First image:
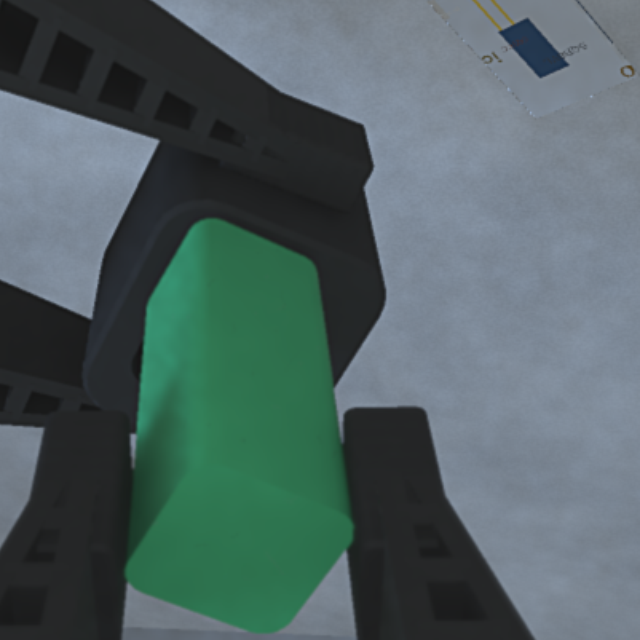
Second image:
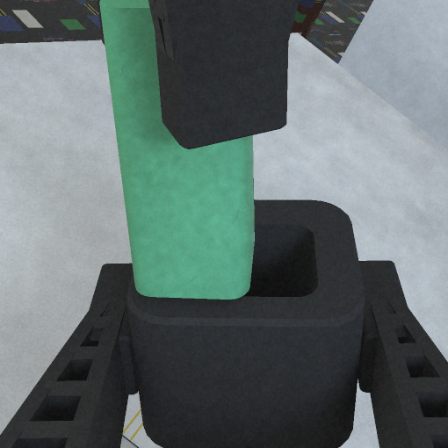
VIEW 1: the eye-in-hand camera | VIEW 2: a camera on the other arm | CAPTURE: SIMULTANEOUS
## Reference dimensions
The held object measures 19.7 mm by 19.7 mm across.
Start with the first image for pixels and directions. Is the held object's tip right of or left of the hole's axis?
right

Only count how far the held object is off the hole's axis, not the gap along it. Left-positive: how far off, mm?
-2 mm

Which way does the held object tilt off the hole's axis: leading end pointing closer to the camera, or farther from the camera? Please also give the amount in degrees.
0°

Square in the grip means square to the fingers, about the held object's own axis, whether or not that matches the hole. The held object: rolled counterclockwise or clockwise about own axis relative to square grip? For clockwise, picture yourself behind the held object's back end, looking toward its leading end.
clockwise

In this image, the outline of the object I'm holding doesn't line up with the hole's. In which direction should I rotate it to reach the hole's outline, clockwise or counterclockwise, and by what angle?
Counterclockwise, 2°.

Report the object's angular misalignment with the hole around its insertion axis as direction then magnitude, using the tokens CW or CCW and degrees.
CW 2

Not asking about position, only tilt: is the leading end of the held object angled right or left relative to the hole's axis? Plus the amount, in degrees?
left, 1°

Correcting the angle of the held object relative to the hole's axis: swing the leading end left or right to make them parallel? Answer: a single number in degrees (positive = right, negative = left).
+1

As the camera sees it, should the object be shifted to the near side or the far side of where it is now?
the far side

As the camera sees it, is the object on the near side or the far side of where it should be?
the near side

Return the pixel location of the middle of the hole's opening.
(214, 350)

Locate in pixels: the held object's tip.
(231, 291)

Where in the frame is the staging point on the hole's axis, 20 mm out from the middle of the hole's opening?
(212, 440)

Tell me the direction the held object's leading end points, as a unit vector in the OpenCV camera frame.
[-0.01, -0.46, 0.89]

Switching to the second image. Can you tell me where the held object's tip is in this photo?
(197, 260)

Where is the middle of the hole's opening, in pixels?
(259, 257)

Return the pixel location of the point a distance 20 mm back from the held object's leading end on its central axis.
(191, 164)

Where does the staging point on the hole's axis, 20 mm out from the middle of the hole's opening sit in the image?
(259, 163)

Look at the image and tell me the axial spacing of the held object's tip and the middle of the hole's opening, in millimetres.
1 mm

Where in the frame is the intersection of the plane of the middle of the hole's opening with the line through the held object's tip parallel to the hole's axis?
(197, 265)

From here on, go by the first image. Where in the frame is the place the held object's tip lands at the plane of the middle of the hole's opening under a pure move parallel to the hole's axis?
(231, 287)
